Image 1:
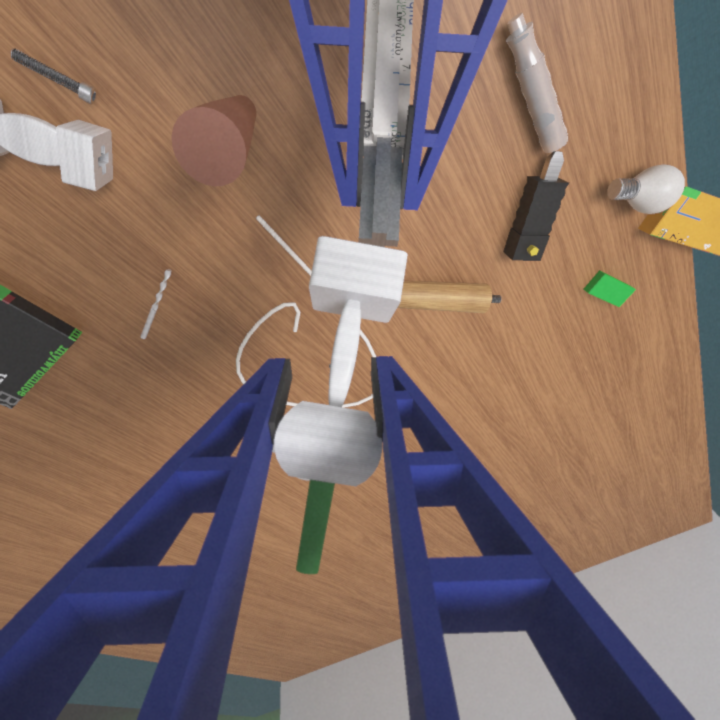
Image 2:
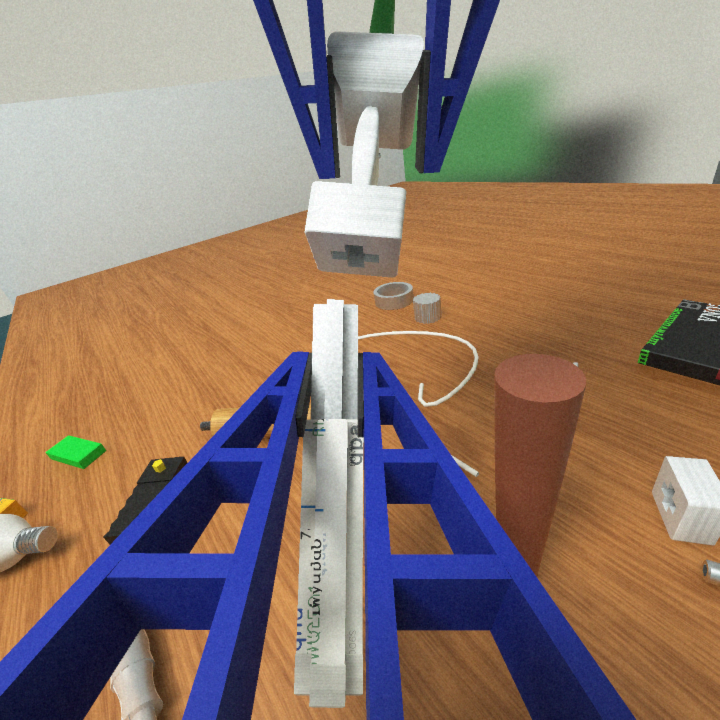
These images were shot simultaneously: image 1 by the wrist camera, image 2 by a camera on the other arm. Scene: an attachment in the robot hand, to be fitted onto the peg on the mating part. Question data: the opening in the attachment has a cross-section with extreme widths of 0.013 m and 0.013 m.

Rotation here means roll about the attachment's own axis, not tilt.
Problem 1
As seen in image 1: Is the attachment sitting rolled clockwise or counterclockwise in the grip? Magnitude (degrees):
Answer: clockwise, 3°
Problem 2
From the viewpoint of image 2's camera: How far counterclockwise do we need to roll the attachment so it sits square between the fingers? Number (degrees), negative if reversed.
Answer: -3
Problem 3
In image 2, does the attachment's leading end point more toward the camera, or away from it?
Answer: toward
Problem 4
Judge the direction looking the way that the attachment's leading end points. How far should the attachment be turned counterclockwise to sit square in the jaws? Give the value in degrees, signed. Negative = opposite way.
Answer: 3
